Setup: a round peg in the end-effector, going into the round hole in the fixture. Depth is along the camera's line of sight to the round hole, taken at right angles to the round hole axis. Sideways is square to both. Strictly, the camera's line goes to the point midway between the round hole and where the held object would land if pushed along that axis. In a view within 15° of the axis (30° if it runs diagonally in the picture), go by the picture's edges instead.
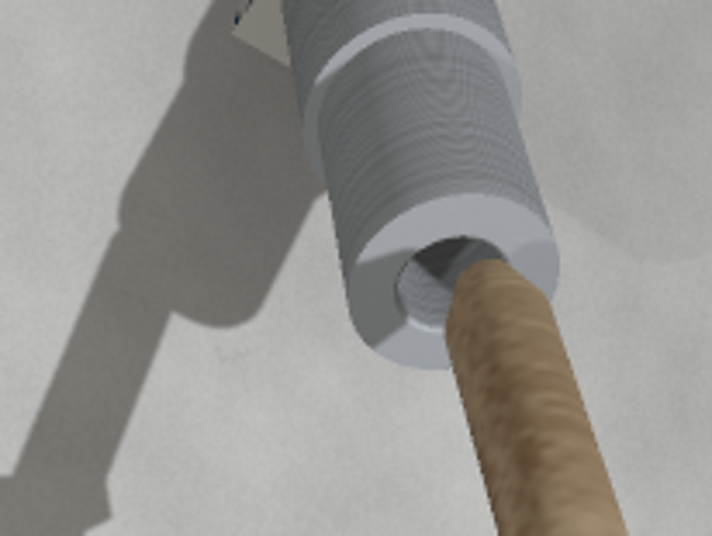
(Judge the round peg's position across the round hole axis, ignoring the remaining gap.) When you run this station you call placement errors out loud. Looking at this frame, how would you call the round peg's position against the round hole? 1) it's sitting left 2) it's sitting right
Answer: 2

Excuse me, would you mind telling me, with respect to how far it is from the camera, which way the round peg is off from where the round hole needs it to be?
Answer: Too near the camera

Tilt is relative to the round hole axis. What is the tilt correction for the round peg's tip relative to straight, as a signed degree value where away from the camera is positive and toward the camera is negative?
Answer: +4°

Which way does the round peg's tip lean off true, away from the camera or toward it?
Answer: Toward
